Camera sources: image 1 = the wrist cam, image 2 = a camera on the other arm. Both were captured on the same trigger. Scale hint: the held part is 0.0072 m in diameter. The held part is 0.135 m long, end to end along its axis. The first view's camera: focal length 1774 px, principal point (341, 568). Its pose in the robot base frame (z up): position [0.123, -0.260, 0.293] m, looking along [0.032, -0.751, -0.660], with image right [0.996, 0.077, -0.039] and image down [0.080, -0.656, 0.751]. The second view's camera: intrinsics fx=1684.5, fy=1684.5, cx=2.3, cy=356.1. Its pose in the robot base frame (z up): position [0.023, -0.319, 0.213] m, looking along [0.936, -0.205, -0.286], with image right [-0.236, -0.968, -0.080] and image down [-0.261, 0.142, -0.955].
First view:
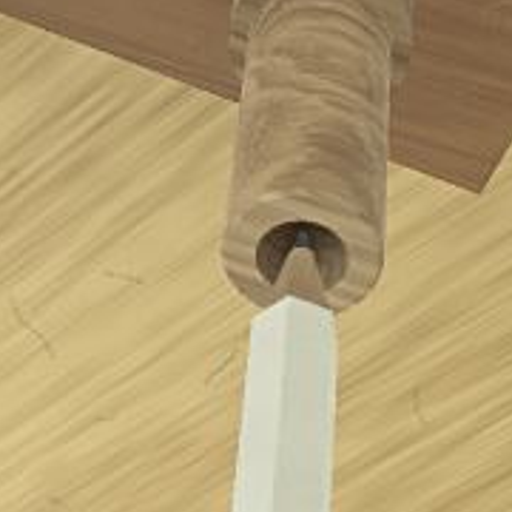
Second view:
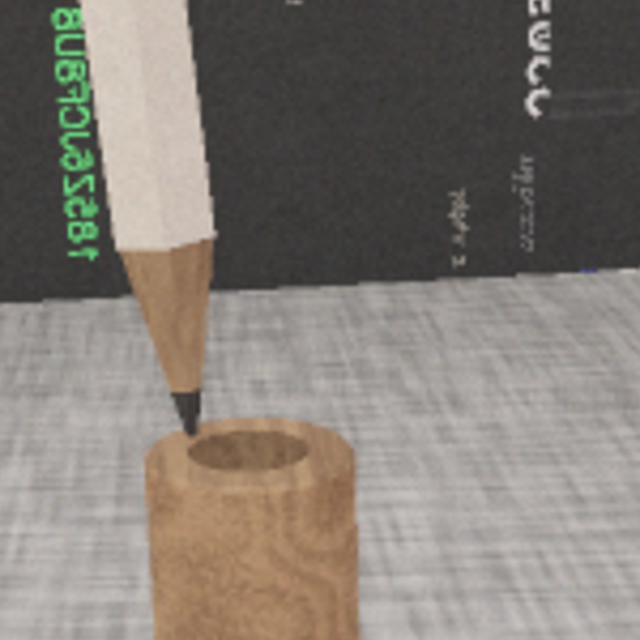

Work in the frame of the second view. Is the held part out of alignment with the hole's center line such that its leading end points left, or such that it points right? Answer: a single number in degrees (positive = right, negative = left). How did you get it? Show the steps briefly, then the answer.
Leading end at (192, 435)
20 mm back along its center line: (151, 138)
If it were straight, that would be at (177, 134)
The difference has a component of 25.2 px left
At about 16.11 px/mm, that's 25.2 / 16.11 = 1.6 mm
Its tail end leans asin(1.6 / 20) = 5° that way, so its leading end points right
So: 5

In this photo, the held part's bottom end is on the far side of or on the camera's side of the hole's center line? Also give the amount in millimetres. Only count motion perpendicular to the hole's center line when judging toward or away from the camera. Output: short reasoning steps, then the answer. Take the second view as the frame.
The second view: leading end at (192, 435), hole at (248, 450)
The first view: leading end at (303, 234), hole at (302, 258)
Let g be the gap along the axis, d the offset away from the second view's camera, and s the offset to the right in the second view
s ≈ -3.6 mm
In the second view it looks 1.1 mm out along the axis: 0.94 g + 0.35 d + 0.01 s = 1.1
In the first view it looks -0.1 mm across the axis (right is positive): 0.94 d - 0.33 s = -0.1
Solving: g = 1.7 mm, d = -1.4 mm
So: 1.4 mm to the camera's side

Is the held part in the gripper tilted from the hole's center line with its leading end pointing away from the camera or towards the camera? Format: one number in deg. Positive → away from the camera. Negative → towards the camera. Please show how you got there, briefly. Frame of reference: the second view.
If it were straight, the held part would be seen about 70° from end-on
It's seen about 69° from end-on
Its tail end leans 70 - 69 = 1° towards the camera, so its leading end points away from the camera
So: 1

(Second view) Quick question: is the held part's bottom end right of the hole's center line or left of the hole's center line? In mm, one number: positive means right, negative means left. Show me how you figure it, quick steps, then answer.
Leading end at (192, 435), hole at (248, 450)
Gap along the axis ≈ 1.7 mm
Pushed straight in, it lands at (193, 459)
Its miss has a component of 55.3 px left
Scale that way ≈ 15.19 px/mm
Offset = 55.3 / 15.19 = 3.6 mm
So: -3.6

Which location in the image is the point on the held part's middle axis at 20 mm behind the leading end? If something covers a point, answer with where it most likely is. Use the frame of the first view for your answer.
(291, 383)

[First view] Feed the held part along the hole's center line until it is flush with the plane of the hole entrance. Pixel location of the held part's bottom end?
(304, 222)
